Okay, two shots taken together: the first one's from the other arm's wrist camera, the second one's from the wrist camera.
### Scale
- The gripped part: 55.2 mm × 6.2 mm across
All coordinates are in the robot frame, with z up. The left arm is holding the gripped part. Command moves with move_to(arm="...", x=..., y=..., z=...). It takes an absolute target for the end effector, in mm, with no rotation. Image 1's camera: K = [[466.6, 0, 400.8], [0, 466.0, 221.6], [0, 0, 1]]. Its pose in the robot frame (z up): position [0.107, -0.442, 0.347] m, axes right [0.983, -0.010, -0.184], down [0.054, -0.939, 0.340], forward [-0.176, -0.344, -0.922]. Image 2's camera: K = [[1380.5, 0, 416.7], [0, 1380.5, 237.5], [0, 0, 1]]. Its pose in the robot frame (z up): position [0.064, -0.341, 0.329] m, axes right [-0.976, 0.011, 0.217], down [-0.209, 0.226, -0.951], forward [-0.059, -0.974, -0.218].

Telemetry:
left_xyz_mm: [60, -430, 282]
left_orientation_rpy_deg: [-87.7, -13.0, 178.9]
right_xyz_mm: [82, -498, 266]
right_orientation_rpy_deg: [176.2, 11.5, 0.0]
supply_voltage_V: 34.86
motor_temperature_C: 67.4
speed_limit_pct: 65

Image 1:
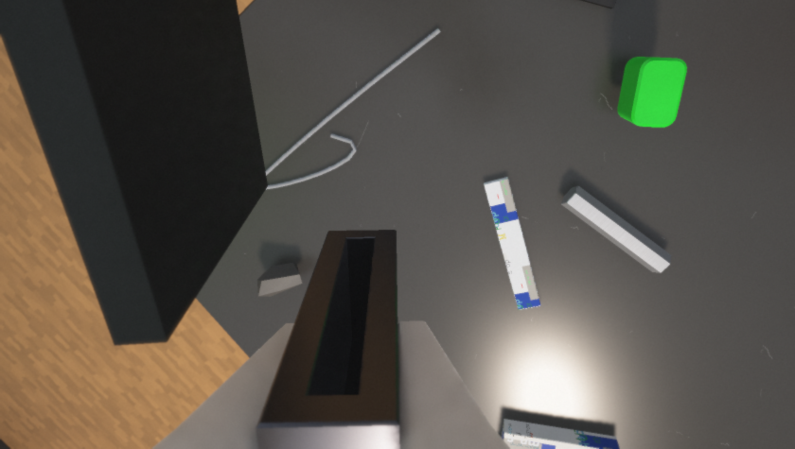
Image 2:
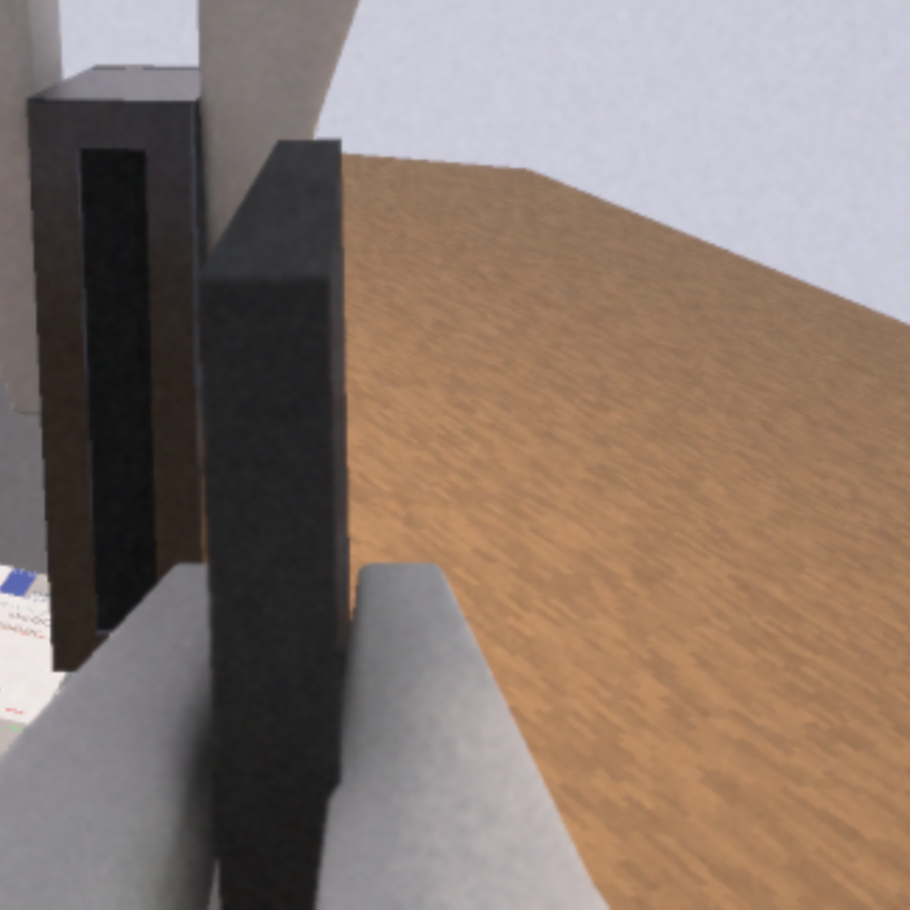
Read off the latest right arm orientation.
[176.2, 11.5, 0.0]

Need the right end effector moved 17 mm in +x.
move_to(arm="right", x=99, y=-498, z=266)
